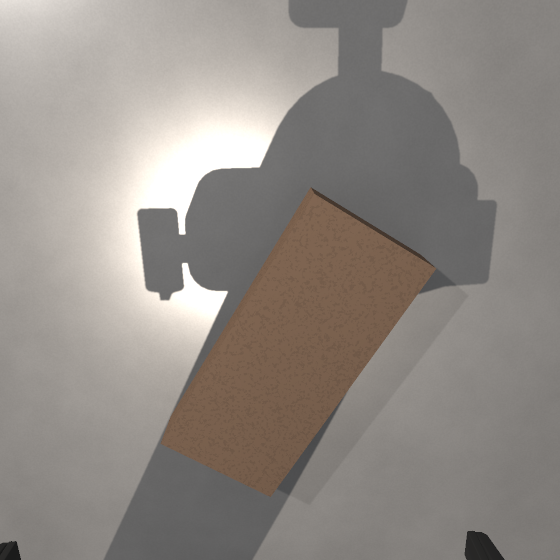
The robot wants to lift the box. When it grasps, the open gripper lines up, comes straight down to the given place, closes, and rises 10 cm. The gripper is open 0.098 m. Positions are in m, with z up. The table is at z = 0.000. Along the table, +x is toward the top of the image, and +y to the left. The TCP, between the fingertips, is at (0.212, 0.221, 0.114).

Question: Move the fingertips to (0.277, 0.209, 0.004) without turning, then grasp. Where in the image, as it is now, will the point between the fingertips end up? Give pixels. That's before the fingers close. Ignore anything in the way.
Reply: (287, 187)

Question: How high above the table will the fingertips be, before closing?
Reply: 0.004 m

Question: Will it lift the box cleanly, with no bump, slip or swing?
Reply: No

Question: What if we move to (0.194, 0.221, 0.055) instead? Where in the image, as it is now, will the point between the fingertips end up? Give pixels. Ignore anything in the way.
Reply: (255, 445)
